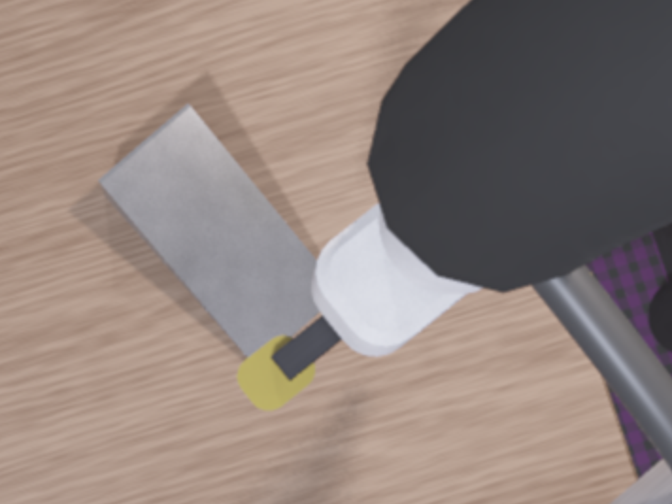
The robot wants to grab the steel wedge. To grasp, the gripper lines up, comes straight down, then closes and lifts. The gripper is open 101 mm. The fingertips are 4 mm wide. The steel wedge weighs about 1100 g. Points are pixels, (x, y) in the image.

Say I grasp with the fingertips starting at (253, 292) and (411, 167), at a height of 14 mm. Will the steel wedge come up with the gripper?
No.
